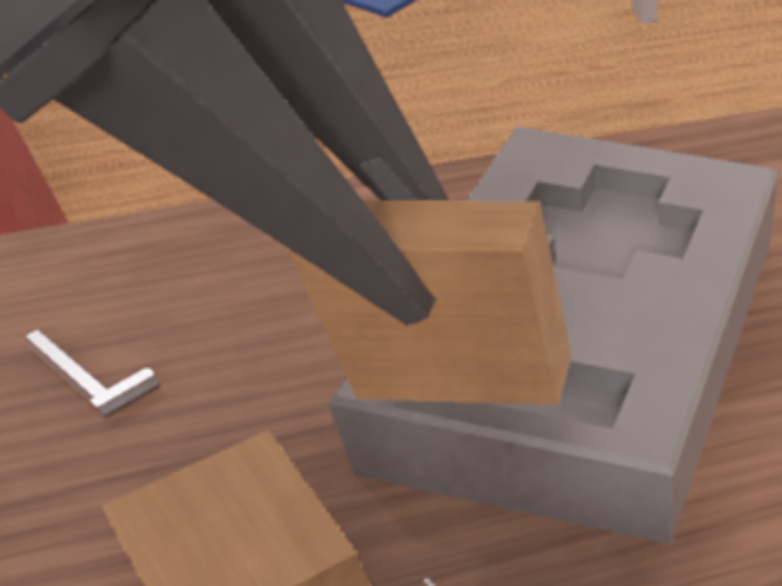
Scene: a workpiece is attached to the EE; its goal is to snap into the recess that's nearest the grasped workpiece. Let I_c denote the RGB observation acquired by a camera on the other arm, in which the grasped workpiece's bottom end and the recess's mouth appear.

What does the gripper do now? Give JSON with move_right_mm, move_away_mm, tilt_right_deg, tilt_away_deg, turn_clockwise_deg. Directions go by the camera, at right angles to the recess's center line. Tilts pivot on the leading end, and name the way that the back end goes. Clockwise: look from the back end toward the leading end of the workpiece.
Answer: {"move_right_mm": 16.0, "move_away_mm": 6.7, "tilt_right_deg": 5, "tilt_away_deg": -2, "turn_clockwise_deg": 8}
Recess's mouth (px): x=524, y=380
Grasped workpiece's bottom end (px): x=465, y=378
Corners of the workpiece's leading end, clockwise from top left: x=377, y=352, x=571, y=356, x=558, y=405, x=356, y=399
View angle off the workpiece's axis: 50.3°
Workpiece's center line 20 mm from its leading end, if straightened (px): x=453, y=319
